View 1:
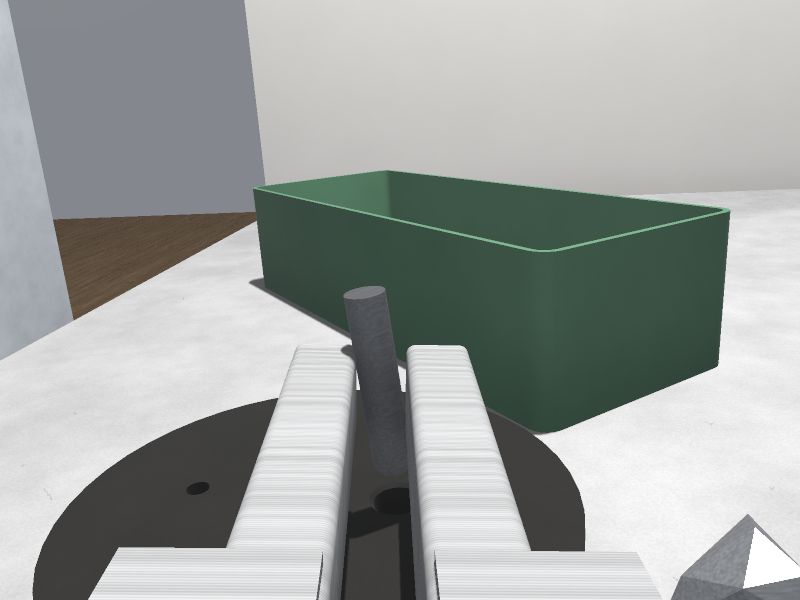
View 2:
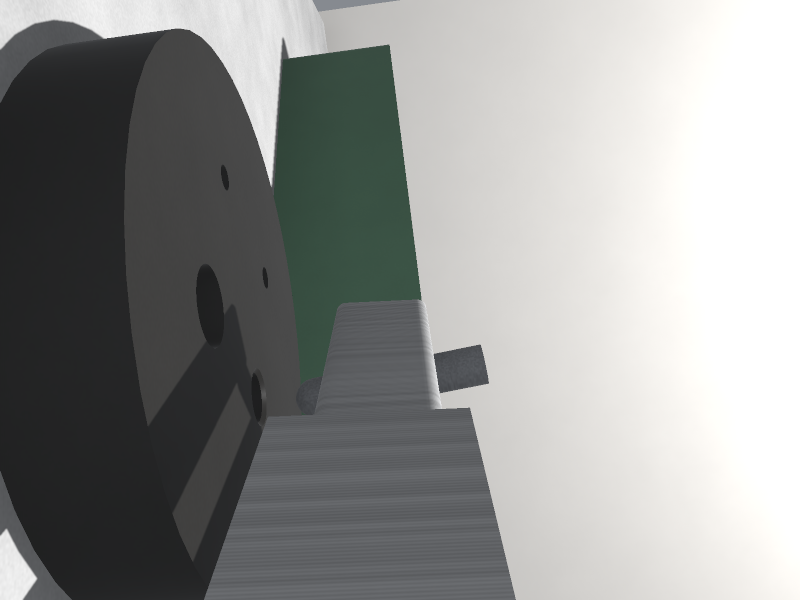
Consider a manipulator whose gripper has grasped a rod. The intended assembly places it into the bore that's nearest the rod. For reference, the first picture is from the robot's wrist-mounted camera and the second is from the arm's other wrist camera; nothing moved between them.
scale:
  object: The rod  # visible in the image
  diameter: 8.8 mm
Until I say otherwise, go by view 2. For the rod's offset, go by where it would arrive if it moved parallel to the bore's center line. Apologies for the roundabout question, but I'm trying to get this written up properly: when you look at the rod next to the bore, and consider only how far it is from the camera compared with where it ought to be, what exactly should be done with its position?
Move it farther from the camera
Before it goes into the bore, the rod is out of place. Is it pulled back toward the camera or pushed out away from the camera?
Pulled back
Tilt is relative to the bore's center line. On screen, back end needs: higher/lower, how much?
Lower, 4°
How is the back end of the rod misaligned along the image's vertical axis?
Tilted up
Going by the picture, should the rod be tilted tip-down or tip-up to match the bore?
tip-up
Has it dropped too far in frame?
Yes
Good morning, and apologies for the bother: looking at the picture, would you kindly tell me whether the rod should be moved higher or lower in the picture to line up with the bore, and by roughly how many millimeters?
Higher, by 2.0 mm
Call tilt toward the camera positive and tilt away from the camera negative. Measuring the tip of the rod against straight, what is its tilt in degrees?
-2°
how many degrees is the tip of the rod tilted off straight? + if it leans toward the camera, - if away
-2°
